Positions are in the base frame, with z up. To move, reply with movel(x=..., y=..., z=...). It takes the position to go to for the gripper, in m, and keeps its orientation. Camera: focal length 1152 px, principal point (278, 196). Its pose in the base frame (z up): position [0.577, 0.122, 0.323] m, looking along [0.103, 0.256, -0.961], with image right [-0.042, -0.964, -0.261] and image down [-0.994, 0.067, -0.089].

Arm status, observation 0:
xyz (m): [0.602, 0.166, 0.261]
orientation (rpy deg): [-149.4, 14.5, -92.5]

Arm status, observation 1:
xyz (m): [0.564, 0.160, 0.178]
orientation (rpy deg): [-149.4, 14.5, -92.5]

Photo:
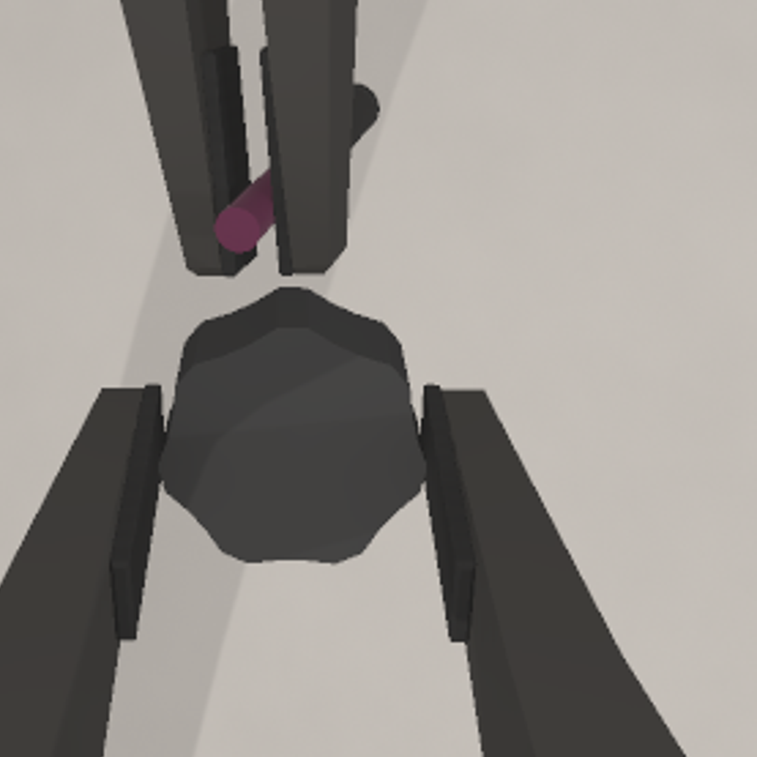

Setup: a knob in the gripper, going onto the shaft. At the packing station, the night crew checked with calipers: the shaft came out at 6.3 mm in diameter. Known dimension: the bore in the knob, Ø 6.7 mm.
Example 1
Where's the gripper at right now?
[0.564, 0.160, 0.178]
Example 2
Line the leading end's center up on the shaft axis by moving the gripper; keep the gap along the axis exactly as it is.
movel(x=0.585, y=0.166, z=0.186)
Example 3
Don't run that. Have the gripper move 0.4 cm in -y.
movel(x=0.564, y=0.156, z=0.178)
